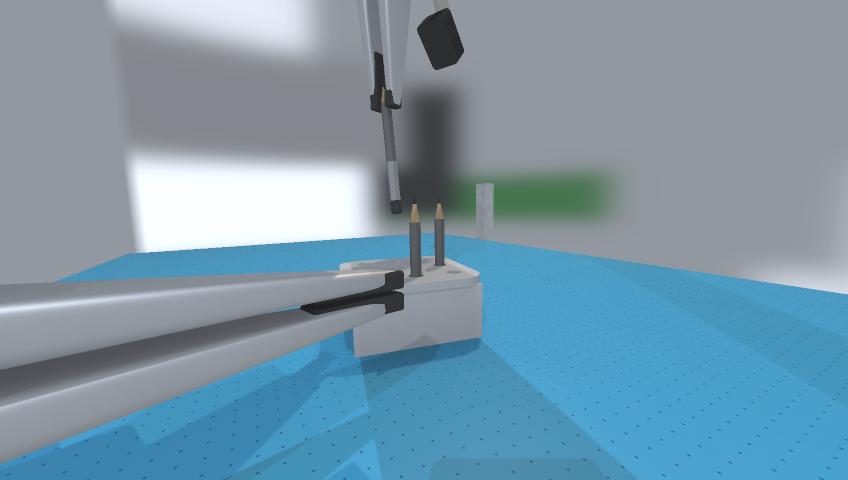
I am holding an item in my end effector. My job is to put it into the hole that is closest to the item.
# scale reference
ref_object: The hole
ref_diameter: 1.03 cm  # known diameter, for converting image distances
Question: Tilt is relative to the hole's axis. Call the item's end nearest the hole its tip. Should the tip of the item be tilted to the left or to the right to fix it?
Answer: The tip should be tilted to the left.
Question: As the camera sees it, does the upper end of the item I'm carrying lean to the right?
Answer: No
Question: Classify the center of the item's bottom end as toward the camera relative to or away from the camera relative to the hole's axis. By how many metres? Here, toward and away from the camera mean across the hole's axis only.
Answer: Unclear from this view: somewhere between 0.0120 m toward and 0.0040 m away. A closer look or another angle would help.
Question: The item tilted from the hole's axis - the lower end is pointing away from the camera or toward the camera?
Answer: toward
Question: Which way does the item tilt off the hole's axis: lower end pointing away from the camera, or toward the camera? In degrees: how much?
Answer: toward, 6°
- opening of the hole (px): [405, 267]
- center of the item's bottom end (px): [396, 213]
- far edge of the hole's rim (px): [405, 266]
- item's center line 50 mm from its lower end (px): [389, 144]
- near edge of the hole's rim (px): [405, 269]
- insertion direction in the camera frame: [0.02, 0.99, 0.12]
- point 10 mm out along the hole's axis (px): [405, 254]
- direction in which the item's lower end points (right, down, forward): [0.10, 0.99, 0.02]
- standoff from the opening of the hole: 0.0413 m
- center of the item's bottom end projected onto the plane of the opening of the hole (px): [398, 269]
